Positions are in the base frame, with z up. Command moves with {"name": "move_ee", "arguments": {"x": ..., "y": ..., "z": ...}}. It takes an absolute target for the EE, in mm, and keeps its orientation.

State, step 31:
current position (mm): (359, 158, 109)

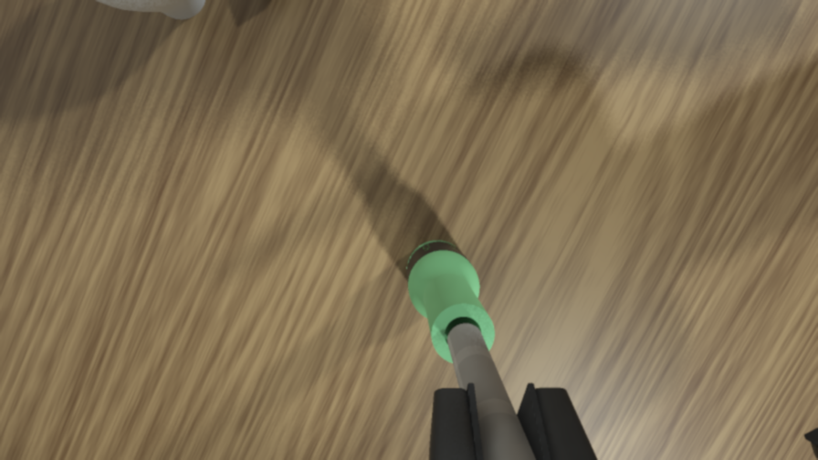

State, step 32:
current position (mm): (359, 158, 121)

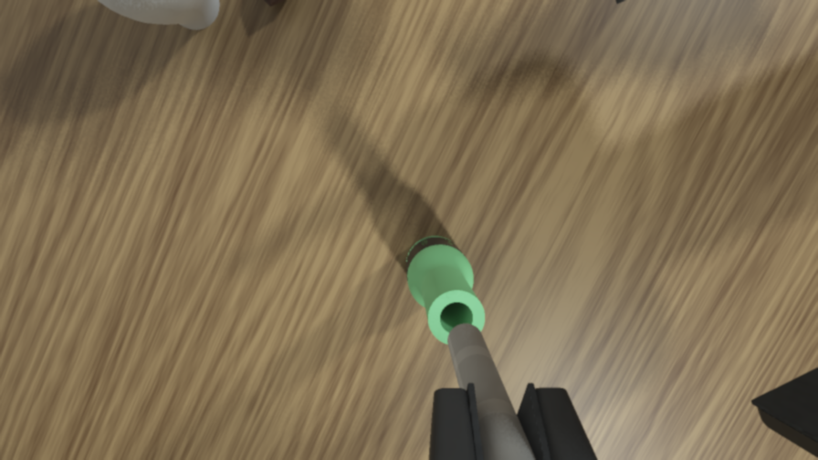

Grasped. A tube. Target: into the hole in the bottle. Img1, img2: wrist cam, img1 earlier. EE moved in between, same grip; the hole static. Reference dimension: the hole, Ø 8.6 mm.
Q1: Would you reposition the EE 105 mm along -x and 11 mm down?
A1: {"name": "move_ee", "arguments": {"x": 254, "y": 158, "z": 110}}
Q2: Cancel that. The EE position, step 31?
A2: (359, 158, 109)
